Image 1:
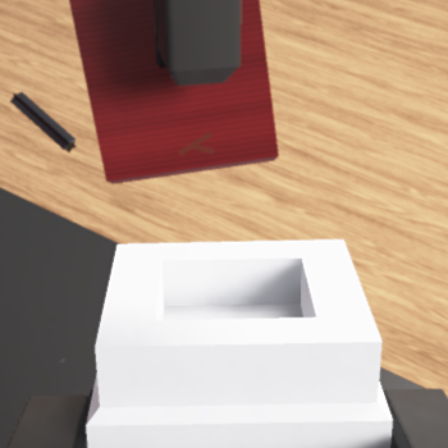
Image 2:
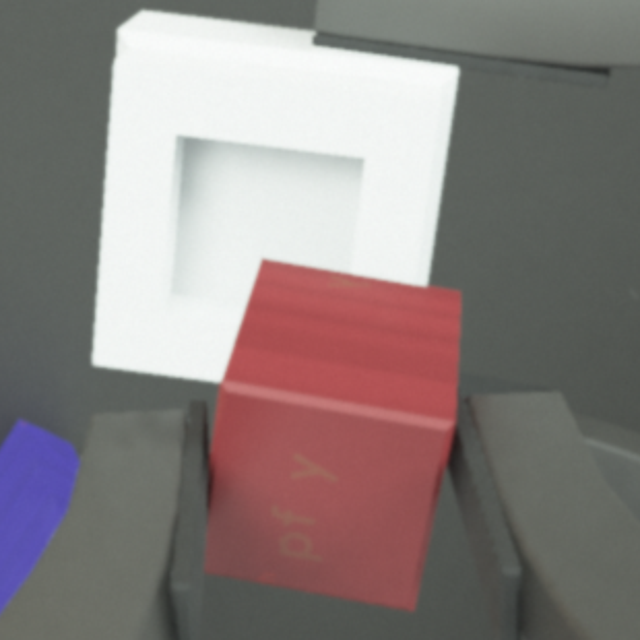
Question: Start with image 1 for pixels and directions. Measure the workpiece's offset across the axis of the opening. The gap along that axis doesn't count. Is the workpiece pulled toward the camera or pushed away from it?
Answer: pulled

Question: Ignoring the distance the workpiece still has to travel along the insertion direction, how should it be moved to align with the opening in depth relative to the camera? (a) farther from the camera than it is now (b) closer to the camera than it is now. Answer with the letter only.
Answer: a

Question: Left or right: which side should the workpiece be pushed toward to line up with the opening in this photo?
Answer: right

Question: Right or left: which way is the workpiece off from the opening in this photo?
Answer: It's off to the left.

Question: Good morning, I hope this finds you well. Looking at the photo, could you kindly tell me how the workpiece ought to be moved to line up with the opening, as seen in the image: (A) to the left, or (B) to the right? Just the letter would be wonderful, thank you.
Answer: B

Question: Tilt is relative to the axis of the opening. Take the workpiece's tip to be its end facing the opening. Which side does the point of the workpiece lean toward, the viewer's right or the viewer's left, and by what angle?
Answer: The viewer's right, 8°

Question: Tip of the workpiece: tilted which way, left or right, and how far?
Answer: 8° to the right
